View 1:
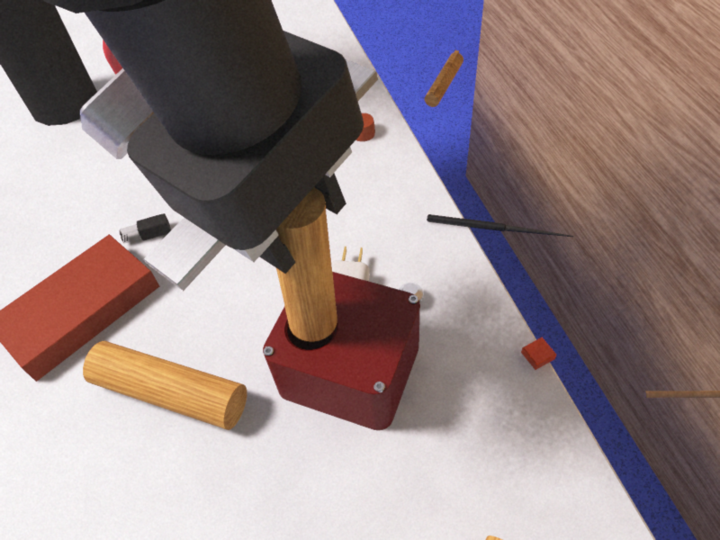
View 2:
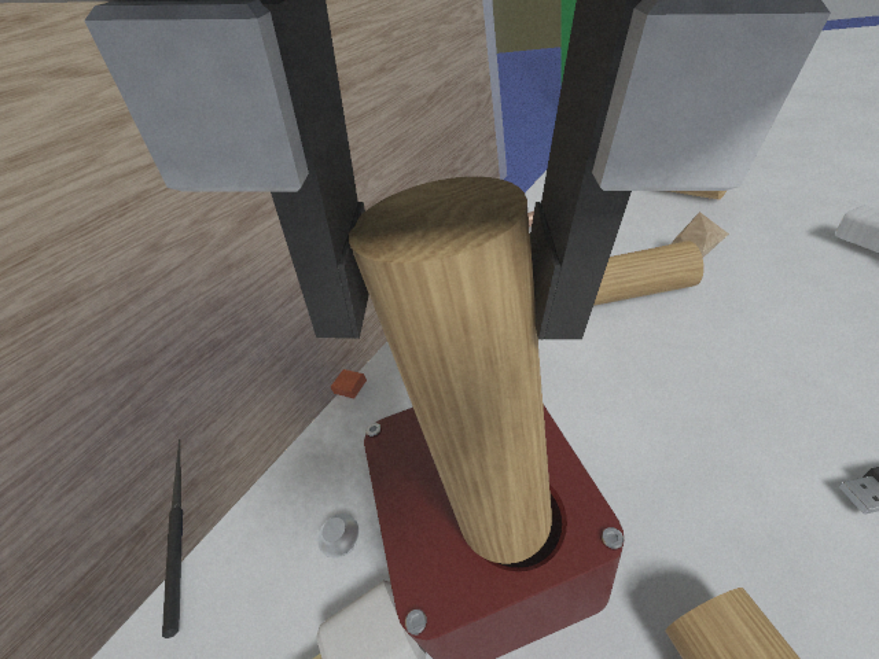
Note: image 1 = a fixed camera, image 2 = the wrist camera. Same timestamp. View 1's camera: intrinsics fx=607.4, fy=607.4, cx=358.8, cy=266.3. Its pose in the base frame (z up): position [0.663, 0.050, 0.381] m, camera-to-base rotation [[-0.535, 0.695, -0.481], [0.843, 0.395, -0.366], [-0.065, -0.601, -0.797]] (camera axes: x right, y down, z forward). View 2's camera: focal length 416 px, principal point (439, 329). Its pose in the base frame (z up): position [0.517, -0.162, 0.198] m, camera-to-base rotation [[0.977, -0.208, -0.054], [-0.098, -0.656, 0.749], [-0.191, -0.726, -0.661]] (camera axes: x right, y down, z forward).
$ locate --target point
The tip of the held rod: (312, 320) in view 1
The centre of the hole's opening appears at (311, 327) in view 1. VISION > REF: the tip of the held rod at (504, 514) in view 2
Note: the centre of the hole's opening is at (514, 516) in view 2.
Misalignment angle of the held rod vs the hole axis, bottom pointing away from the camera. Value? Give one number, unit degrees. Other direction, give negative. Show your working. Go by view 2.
Bottom at (504, 514)
50 mm back along its center line: (483, 422)
If it were straight, that would be at (486, 428)
The difference has a component of 6.7 px further from the camera
At about 3.33 px/mm, that's 6.7 / 3.33 = 2.0 mm
Its tail end leans asin(2.0 / 50) = 2° that way, so its bottom points nearer to the camera
Answer: -2
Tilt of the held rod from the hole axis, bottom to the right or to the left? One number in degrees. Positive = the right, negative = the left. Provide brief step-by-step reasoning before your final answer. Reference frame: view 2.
Bottom at (504, 514)
50 mm back along its center line: (483, 422)
If it were straight, that would be at (486, 428)
The difference has a component of 2.5 px to the left
At about 3.94 px/mm, that's 2.5 / 3.94 = 0.6 mm
Its tail end leans asin(0.6 / 50) = 1° that way, so its bottom points to the right
Answer: 1
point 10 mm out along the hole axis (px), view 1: (309, 318)
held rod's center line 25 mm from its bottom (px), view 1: (309, 298)
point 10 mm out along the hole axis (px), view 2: (512, 502)
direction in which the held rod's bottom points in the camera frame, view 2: [0.21, 0.75, 0.63]
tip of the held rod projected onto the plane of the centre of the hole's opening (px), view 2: (505, 518)
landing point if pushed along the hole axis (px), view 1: (313, 323)
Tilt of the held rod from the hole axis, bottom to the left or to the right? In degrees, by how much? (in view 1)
2° left
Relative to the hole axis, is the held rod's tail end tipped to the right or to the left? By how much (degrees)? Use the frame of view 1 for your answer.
2° right
